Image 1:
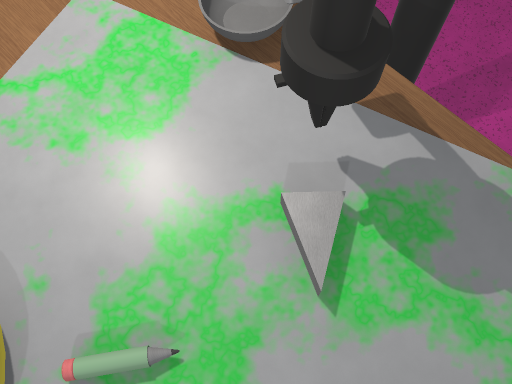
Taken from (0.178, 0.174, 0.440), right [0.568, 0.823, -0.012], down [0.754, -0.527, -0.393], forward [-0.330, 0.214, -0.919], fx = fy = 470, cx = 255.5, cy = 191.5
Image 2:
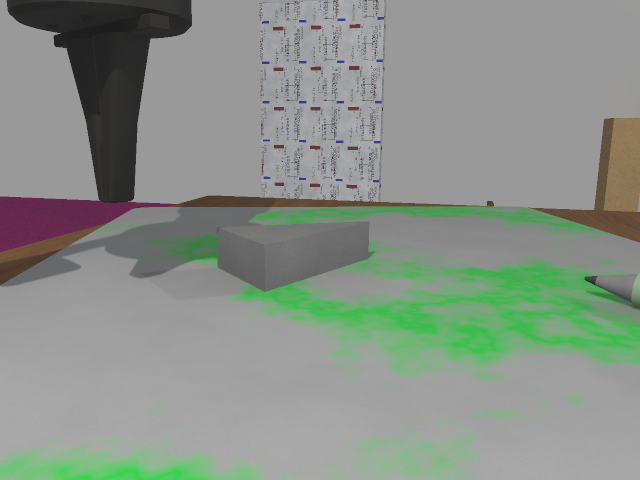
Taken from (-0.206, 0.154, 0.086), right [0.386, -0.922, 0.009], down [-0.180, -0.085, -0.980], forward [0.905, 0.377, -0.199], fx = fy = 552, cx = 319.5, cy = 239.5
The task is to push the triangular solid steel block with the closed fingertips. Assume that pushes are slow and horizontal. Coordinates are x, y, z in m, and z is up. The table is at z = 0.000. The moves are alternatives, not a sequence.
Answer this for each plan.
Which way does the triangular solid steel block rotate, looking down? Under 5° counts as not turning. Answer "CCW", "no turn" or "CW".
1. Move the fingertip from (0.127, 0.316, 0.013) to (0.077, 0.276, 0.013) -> CW
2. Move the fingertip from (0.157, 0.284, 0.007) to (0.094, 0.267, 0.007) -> CW
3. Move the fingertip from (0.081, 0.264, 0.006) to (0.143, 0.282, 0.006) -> CCW
